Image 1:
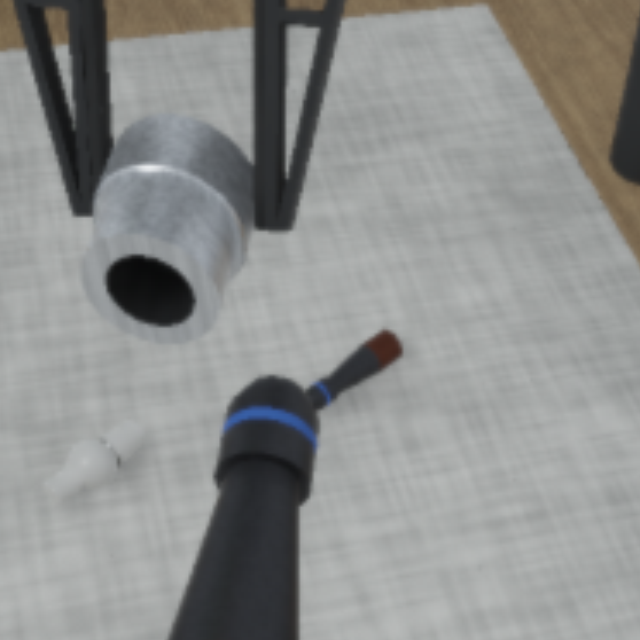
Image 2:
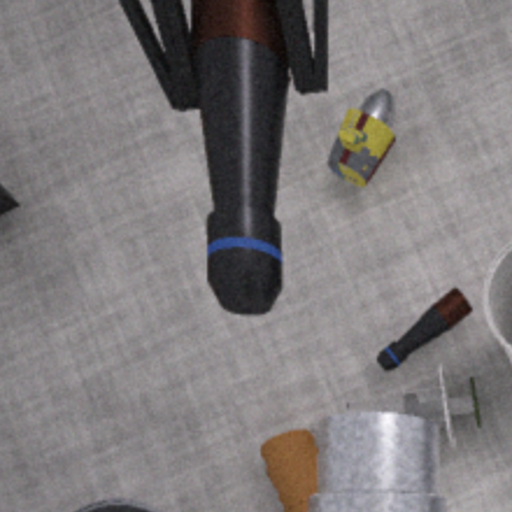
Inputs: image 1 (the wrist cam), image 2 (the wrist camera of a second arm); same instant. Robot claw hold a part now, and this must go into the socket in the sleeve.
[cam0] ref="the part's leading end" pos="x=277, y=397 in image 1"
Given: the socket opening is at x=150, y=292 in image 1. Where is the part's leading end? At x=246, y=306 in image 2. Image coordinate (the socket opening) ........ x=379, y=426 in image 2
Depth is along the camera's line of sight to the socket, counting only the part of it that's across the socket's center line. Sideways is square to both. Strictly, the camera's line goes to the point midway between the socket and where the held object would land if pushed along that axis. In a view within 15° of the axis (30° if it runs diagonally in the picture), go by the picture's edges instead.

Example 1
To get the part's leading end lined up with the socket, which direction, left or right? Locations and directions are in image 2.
right

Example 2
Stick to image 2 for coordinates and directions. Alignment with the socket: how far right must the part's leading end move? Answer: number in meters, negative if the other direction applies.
+0.0213

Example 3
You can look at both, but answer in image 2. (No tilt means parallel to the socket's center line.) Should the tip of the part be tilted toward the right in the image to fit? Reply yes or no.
no

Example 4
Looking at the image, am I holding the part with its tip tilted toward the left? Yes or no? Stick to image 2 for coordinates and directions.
No

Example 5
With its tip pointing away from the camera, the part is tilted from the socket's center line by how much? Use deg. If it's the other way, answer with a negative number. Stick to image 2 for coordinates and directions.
-1
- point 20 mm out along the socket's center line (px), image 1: x=114, y=398
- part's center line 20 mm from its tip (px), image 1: x=255, y=525
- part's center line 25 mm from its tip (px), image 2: x=243, y=160
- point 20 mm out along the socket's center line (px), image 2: x=379, y=308
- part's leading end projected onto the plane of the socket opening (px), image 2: x=243, y=424
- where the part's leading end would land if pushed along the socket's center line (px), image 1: x=301, y=291

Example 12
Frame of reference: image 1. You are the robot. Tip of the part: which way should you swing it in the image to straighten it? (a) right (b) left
a
